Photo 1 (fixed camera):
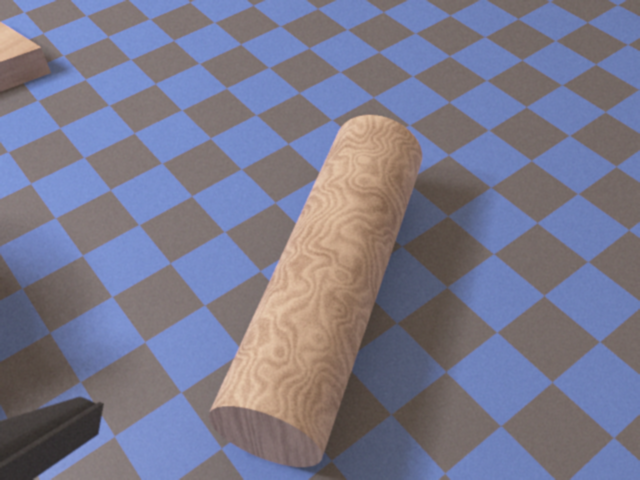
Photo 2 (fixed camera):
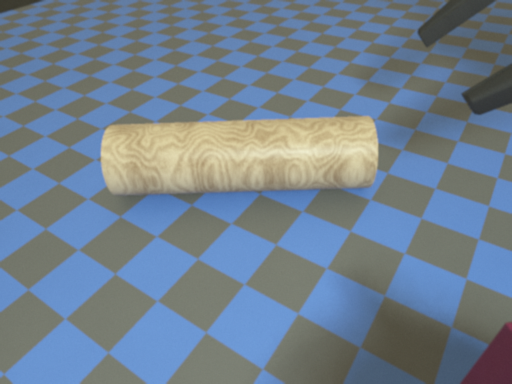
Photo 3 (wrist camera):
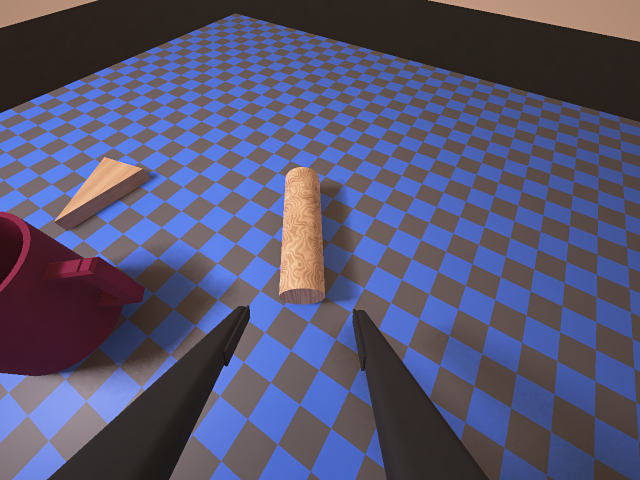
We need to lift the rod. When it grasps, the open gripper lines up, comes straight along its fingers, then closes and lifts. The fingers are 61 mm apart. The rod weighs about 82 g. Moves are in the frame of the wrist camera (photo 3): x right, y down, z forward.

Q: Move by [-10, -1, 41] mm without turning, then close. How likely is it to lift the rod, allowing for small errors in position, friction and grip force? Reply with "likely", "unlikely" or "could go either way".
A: unlikely
